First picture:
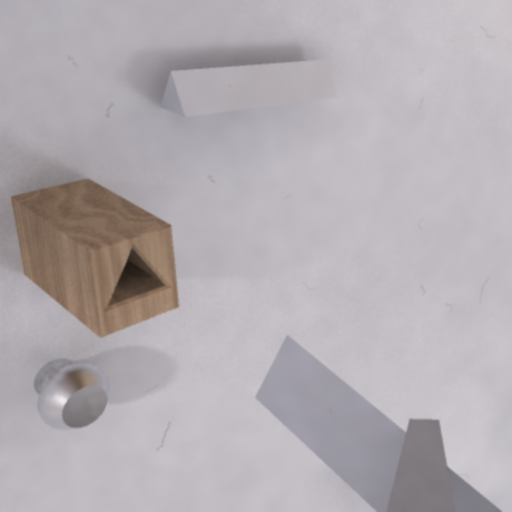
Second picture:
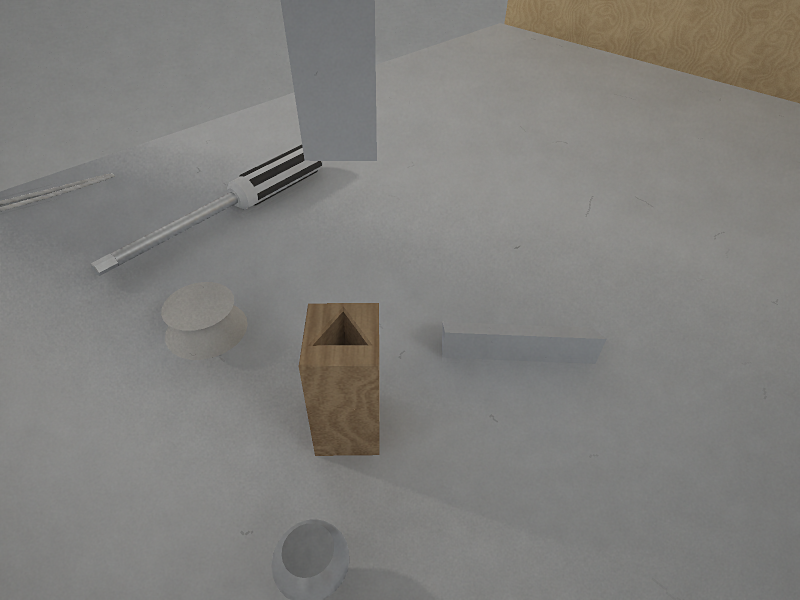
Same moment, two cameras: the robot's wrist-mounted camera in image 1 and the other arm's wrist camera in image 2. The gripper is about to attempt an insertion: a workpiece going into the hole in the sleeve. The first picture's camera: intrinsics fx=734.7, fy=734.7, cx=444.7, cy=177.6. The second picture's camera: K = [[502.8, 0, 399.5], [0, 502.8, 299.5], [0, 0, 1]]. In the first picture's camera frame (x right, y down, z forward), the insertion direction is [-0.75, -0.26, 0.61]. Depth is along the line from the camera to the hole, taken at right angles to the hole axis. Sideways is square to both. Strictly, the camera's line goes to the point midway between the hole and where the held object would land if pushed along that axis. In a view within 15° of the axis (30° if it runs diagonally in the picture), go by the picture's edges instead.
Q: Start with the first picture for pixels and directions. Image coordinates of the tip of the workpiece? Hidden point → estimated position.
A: [284, 366]

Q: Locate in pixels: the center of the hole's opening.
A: [137, 280]

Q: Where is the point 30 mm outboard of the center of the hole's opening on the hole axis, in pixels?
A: [195, 321]

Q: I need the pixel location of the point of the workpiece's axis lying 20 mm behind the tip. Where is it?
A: [342, 416]

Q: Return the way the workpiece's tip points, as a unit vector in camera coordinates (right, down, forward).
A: [-0.74, -0.39, 0.56]

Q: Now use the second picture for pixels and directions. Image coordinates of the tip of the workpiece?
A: [341, 148]

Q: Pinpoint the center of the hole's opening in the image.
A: [341, 331]

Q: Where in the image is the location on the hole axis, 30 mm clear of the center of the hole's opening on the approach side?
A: [334, 256]

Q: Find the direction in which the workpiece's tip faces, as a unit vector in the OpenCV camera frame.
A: [-0.02, 0.61, 0.79]

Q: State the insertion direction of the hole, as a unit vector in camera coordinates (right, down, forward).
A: [-0.02, 0.72, 0.69]

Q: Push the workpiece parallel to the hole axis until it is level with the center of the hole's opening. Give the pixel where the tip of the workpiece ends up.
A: [353, 331]

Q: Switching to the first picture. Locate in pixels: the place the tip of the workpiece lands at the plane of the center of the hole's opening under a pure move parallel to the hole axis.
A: [149, 276]

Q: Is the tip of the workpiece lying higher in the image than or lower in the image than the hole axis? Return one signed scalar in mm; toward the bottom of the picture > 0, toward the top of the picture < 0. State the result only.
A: -2.8

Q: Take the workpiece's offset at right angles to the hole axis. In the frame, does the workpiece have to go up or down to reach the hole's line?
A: It has to go down in the frame.

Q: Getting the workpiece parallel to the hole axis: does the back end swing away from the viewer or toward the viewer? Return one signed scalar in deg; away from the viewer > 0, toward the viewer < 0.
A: -6

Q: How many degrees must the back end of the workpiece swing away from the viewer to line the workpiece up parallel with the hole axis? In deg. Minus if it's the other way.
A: -6

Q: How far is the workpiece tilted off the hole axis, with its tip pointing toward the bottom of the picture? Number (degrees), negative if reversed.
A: -5

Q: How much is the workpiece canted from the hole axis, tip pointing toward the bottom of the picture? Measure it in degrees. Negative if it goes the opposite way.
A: -5
